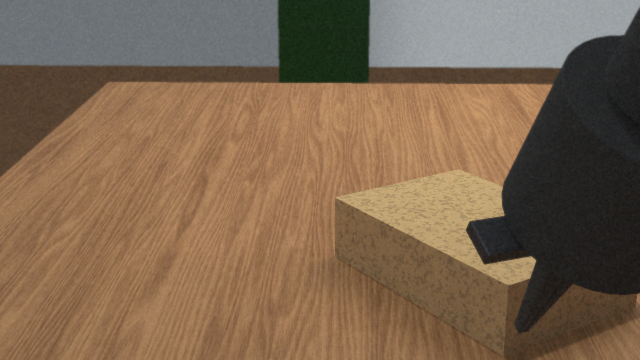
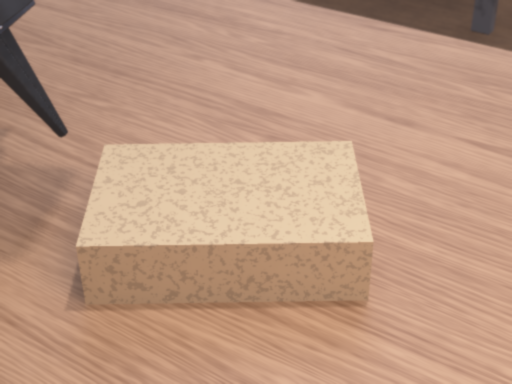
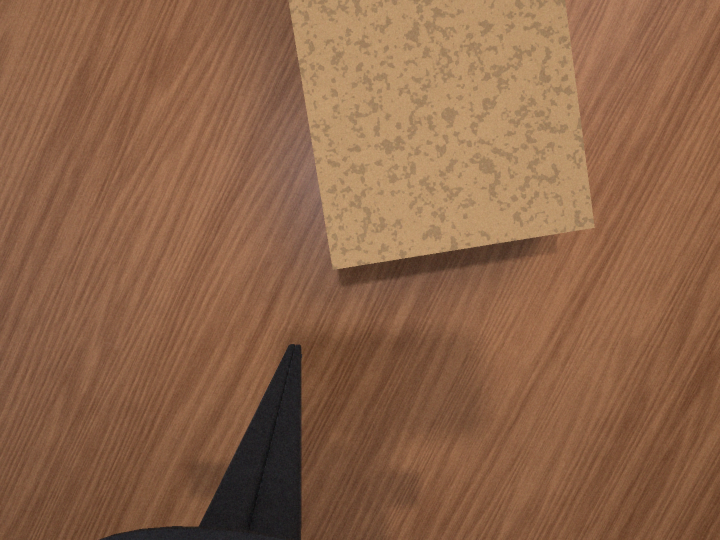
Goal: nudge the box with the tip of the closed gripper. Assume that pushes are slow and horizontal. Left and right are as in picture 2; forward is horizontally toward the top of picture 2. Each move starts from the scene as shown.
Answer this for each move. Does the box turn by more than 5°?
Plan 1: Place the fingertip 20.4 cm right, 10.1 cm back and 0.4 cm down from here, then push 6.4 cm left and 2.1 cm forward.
No
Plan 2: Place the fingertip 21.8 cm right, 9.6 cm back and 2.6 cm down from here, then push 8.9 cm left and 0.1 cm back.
Yes
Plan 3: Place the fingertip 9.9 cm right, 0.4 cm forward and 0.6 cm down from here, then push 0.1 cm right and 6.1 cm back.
No
